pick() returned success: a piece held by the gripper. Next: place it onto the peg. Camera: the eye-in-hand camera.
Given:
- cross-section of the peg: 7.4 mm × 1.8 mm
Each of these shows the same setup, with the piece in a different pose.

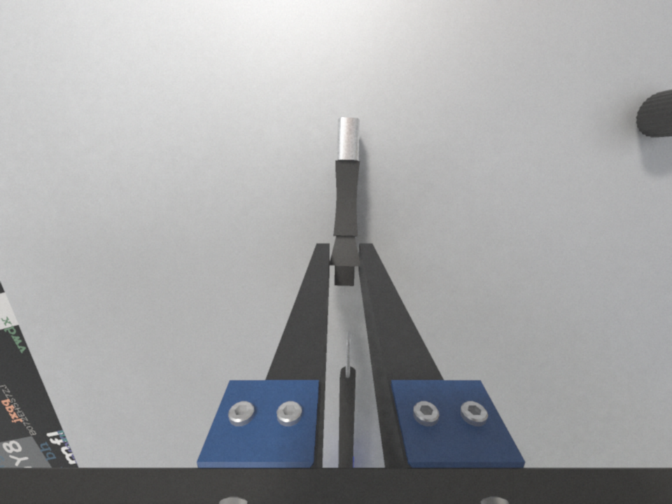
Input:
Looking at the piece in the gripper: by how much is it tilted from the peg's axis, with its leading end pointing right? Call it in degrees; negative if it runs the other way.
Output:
-0.5

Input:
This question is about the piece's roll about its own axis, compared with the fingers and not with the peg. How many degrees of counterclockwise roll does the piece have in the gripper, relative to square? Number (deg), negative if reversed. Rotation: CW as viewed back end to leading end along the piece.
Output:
+0.3
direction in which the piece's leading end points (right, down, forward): [-0.03, 1.00, 0.01]

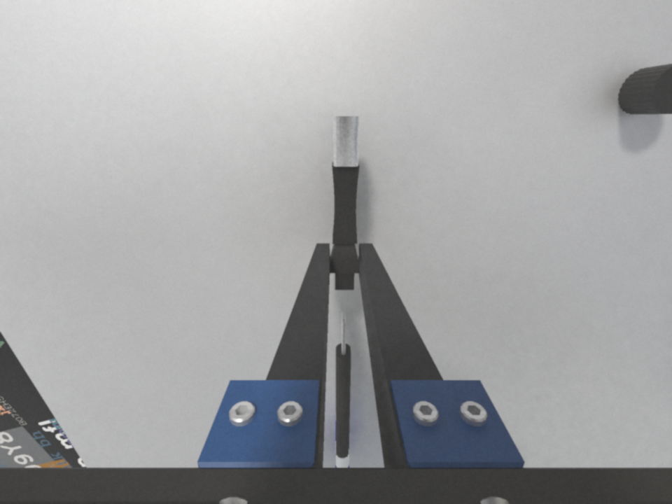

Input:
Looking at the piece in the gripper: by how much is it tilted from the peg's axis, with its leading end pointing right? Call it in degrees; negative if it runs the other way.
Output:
0.0

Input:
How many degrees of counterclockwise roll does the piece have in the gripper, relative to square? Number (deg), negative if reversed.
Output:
0.0
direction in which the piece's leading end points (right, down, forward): [0.00, 0.92, 0.38]

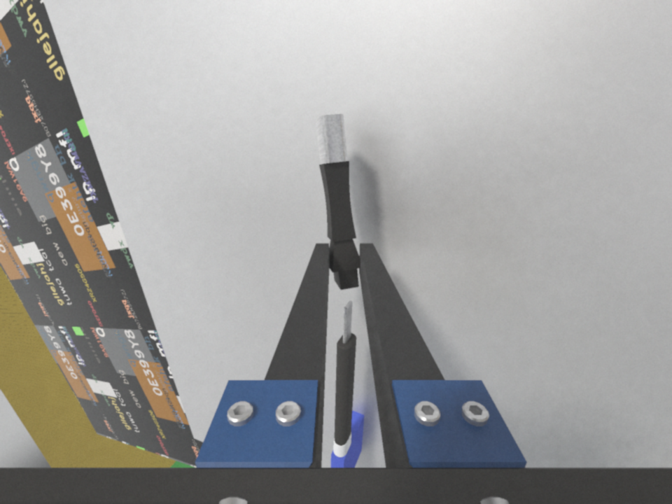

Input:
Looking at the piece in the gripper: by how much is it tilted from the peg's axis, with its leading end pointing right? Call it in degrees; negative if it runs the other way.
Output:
+7.7

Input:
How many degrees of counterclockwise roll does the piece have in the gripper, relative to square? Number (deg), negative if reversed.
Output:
+11.6
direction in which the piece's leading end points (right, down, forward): [0.11, 0.96, 0.24]
